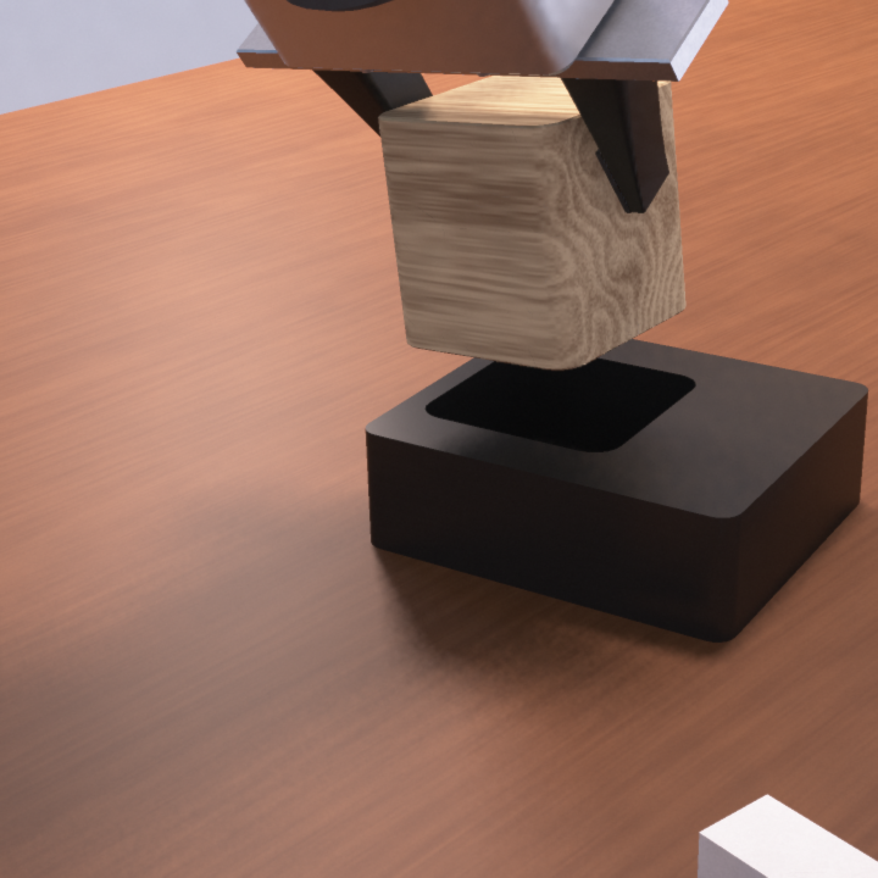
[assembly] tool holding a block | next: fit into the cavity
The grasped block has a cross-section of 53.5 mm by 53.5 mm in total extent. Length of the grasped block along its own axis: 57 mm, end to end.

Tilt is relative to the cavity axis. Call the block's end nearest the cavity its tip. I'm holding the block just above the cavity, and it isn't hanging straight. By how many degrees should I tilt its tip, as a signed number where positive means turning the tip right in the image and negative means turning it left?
-5°
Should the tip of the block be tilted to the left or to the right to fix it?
The tip should be tilted to the left.
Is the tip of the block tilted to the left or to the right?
The tip is tilted to the right.
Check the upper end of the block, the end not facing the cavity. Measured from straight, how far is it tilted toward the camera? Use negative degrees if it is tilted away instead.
-3°
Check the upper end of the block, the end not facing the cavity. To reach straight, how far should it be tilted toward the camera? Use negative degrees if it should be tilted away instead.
3°
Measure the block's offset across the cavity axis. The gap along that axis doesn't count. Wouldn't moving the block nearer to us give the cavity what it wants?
No
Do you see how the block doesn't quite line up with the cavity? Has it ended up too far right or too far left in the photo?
It's ended up too far left.
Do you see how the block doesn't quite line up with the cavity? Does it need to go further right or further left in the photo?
It needs to go further right.
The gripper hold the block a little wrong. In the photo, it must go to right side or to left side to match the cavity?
Right side
